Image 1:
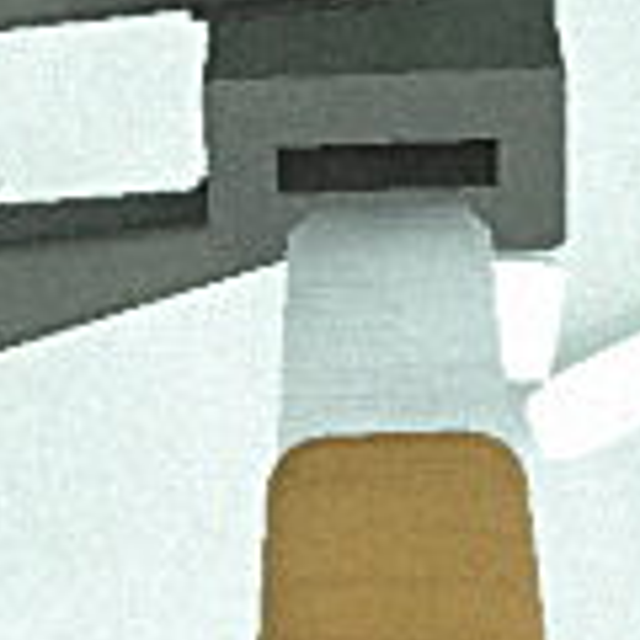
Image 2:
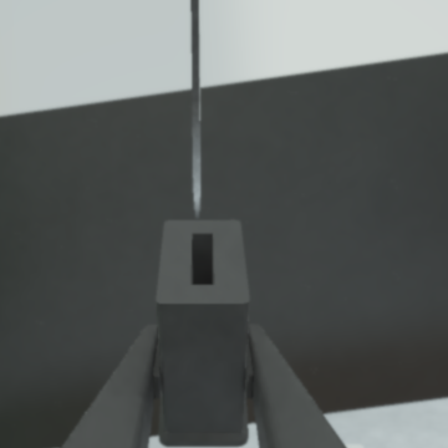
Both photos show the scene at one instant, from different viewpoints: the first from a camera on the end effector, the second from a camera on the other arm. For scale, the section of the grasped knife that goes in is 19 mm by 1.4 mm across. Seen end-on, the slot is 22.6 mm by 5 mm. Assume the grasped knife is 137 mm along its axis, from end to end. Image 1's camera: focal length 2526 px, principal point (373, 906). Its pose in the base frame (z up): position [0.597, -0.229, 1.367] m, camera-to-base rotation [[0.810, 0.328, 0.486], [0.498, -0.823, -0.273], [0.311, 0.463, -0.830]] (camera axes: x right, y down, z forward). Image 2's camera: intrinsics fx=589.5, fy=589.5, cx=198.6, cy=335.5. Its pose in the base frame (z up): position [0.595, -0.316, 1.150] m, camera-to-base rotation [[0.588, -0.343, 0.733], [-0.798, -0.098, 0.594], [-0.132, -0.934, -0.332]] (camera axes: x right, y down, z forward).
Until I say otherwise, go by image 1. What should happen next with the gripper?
It's lined up and straight, so slide it straight in.
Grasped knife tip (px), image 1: (388, 206)
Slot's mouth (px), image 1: (386, 166)
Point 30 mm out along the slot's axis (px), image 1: (391, 290)
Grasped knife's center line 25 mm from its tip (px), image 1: (391, 316)
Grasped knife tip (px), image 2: (197, 203)
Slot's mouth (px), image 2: (202, 257)
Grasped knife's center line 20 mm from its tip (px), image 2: (196, 105)
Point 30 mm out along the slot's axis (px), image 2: (201, 120)
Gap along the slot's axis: 13 mm
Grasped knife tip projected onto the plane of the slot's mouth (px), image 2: (198, 257)
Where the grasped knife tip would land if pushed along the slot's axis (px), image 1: (386, 157)
